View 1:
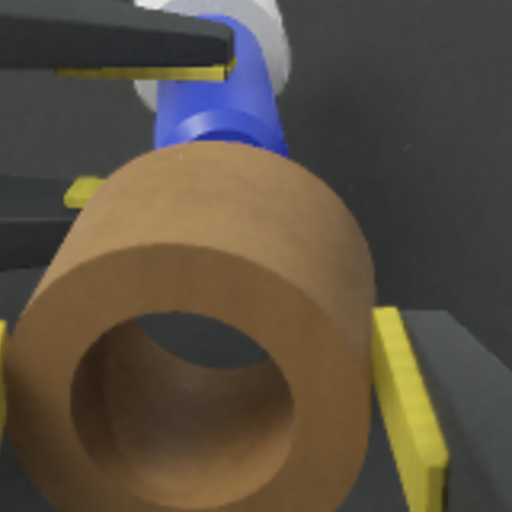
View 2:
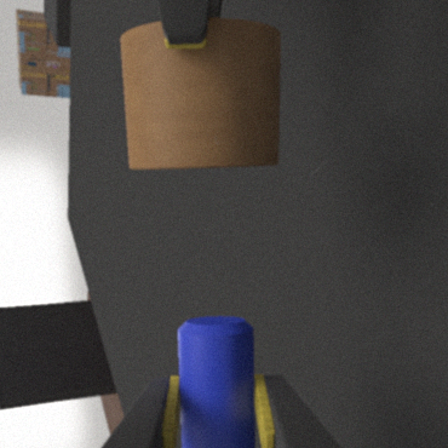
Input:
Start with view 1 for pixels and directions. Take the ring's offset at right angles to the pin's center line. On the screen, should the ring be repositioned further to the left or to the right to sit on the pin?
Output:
It should be repositioned further to the right.
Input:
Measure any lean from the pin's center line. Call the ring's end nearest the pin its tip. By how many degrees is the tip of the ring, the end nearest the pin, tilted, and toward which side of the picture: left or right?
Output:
9.5° to the right
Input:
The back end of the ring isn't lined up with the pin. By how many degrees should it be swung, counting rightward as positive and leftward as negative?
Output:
+9.5°
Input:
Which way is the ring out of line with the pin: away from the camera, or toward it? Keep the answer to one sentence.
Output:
It is out of line toward the camera.
